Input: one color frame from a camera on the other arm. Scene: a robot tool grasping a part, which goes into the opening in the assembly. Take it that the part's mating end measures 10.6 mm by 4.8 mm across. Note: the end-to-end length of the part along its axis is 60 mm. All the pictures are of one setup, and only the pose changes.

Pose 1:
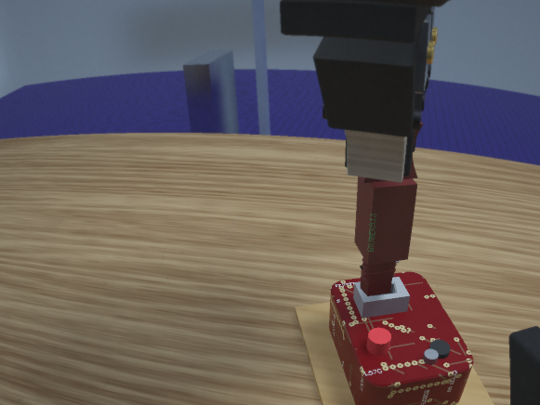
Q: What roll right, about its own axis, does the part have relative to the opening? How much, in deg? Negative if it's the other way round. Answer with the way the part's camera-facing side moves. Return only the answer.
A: 1.7
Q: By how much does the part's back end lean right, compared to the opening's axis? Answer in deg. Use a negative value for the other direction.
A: -0.3
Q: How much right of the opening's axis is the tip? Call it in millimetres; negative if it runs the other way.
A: -1.9

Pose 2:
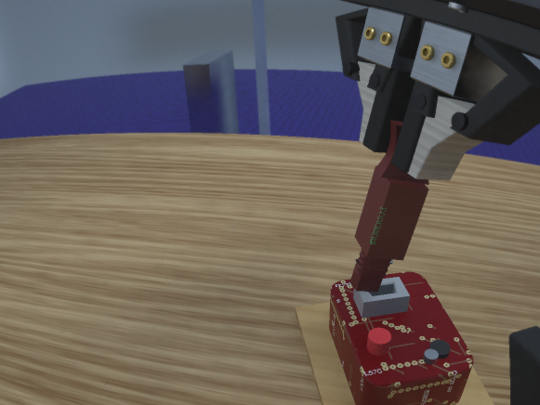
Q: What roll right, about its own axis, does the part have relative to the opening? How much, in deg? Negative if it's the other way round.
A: 0.1
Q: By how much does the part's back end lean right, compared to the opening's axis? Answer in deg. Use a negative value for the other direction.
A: 11.5
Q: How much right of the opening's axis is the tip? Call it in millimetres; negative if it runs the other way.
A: -6.2

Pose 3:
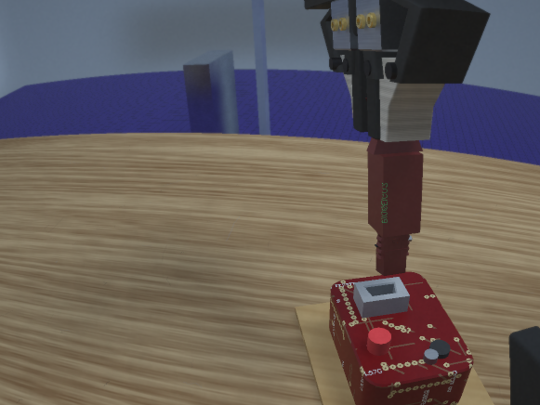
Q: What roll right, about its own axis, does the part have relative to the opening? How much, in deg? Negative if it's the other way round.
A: 2.4
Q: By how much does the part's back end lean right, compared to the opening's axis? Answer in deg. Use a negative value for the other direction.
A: -4.4
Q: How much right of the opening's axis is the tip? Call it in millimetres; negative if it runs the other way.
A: 2.7

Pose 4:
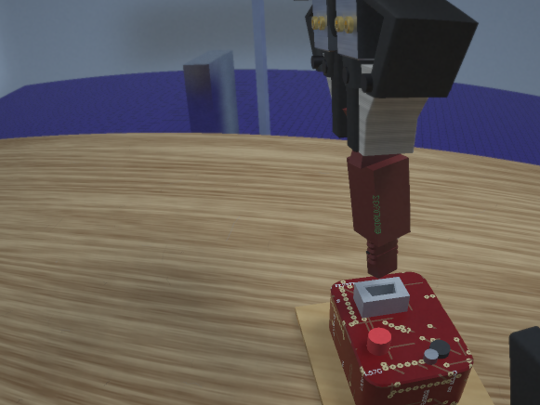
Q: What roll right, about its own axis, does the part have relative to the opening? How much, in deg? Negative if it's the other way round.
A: 19.1
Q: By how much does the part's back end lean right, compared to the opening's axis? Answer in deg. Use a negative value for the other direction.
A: -7.3
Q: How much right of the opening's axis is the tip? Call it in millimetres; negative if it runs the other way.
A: -0.2

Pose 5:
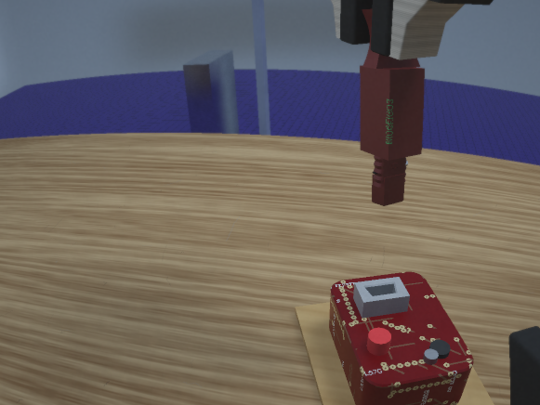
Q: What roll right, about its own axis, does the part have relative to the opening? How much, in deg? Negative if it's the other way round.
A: 19.7
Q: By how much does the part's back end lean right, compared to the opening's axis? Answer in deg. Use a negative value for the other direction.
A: -2.7
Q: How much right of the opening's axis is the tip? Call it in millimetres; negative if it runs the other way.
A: -1.0

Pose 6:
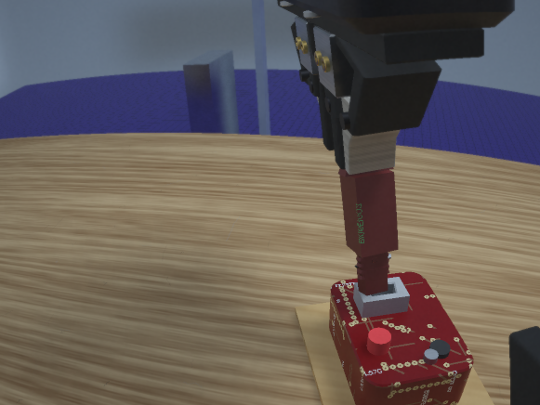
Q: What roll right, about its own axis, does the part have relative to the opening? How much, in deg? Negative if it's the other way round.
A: 6.2
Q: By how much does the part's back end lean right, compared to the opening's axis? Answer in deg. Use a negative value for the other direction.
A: -8.7
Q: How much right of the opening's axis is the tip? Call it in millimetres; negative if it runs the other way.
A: -2.6

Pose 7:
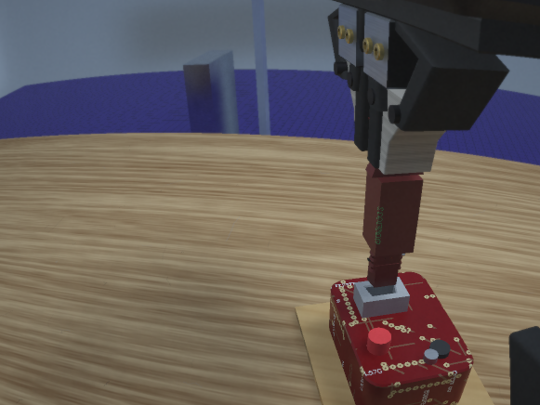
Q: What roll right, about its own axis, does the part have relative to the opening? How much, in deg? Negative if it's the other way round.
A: 0.0
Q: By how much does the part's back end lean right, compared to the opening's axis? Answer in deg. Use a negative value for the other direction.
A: 0.0
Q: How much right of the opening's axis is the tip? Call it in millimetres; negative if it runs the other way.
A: 0.0

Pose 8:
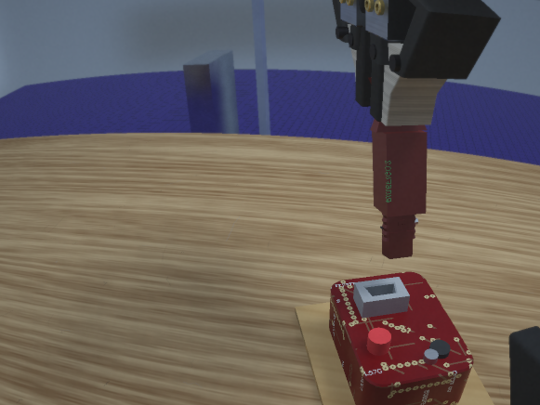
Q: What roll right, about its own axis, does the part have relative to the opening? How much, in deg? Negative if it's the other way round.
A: -0.3
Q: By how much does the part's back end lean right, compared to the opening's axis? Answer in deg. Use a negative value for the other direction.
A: -5.7
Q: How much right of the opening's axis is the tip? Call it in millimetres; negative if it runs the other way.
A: 4.2
